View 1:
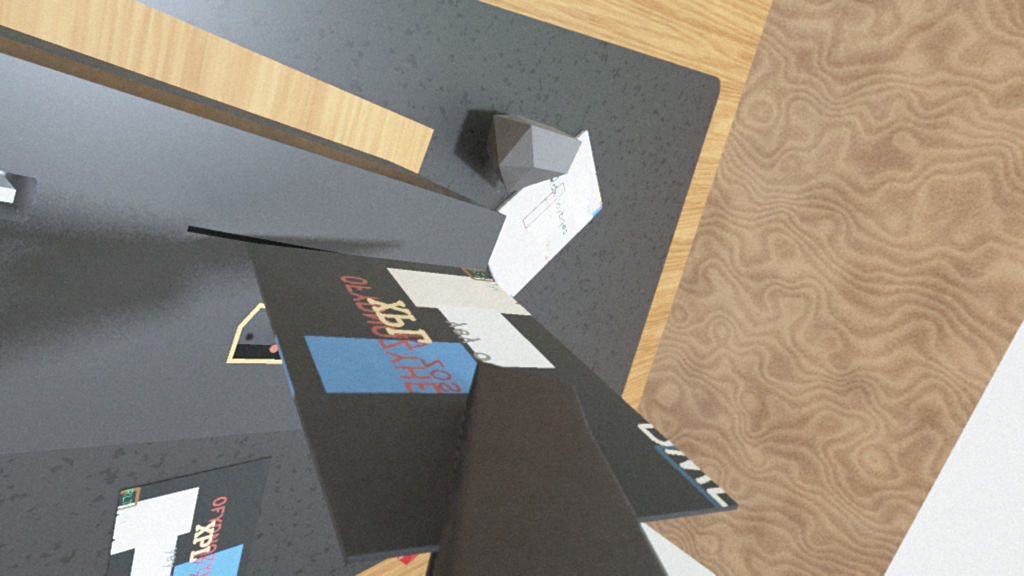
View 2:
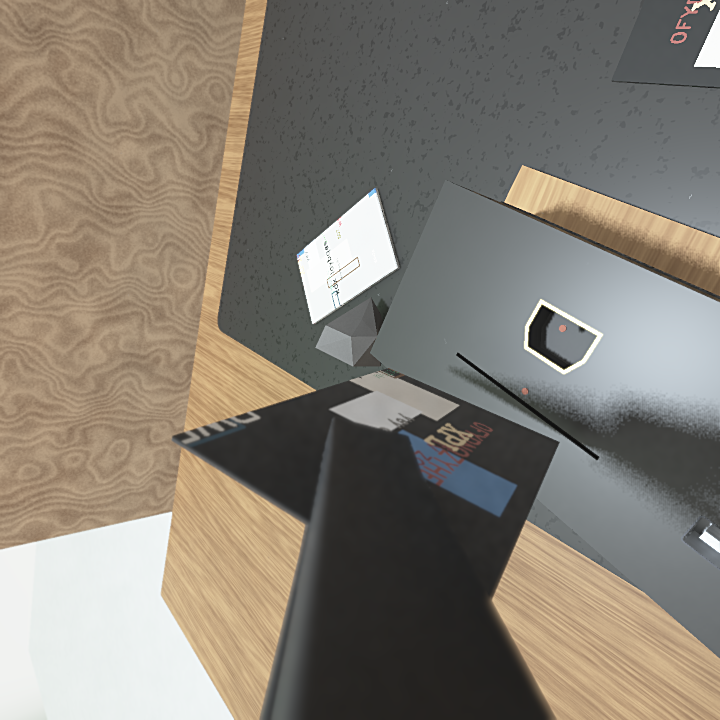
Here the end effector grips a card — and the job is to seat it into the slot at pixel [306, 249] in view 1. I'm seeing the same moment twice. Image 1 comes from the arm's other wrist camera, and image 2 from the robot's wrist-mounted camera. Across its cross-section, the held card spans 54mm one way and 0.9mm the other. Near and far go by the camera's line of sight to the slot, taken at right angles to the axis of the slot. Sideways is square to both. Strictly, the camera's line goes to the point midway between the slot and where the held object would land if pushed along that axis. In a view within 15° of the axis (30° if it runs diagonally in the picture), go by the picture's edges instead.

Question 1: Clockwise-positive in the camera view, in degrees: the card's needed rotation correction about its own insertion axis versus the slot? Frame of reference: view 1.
9°
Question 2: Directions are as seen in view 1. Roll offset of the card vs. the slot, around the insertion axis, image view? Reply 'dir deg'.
ccw 9
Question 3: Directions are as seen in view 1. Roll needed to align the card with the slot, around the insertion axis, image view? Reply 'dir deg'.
cw 9
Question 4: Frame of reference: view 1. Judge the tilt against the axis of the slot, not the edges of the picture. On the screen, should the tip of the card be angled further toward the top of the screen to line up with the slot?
No
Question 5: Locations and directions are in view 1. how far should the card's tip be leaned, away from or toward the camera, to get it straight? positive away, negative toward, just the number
-17°
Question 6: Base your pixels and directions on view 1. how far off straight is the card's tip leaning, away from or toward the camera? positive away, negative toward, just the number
+17°
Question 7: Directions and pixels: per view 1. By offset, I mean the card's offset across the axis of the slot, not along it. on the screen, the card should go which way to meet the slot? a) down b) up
a
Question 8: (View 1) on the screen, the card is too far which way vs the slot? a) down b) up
b
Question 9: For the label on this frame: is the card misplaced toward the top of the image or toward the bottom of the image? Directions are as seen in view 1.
Top
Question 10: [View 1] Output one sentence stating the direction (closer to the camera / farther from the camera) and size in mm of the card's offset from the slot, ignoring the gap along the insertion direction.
The card is 4.9 mm farther from the camera.
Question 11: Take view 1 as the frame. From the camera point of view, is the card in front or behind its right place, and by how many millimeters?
Behind, 4.9 mm
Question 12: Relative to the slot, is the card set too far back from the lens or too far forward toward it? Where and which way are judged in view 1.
Too far back from the lens, 4.9 mm.
